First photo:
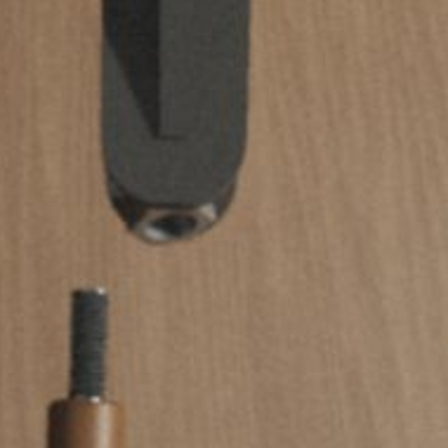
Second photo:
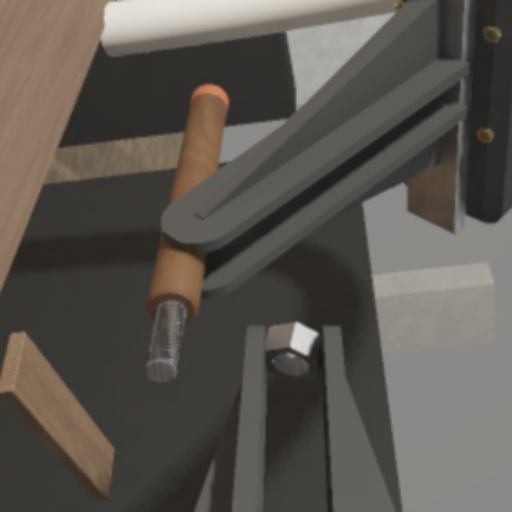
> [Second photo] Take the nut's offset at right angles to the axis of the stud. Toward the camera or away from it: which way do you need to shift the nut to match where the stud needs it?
Away
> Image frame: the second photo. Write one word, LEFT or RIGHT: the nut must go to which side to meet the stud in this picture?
LEFT
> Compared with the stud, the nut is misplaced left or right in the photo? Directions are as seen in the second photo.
Right
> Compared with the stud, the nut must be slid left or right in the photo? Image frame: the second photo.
Left
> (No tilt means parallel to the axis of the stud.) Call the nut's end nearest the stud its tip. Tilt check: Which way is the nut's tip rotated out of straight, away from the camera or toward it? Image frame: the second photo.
The tip is rotated 12° toward the camera.
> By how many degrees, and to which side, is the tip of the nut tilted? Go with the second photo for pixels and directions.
11° to the right
